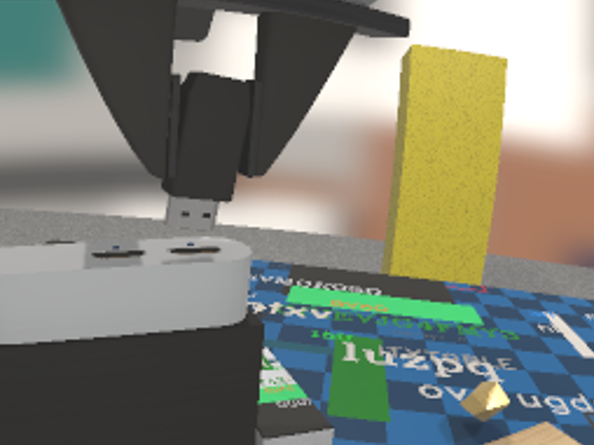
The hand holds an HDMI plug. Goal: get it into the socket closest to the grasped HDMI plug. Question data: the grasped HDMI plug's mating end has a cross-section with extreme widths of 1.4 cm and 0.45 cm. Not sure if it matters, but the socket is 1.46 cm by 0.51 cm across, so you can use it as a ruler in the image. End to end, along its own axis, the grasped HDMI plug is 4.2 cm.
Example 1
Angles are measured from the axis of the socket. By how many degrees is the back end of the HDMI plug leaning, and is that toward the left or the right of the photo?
7°, toward the right.
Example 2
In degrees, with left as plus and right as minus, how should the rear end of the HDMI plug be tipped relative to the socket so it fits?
+7°
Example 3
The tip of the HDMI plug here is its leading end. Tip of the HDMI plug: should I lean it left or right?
Right.
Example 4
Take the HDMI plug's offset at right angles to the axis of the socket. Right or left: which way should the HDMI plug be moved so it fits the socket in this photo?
right
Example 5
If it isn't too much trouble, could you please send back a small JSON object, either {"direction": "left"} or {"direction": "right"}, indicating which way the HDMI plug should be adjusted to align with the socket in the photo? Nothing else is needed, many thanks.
{"direction": "right"}
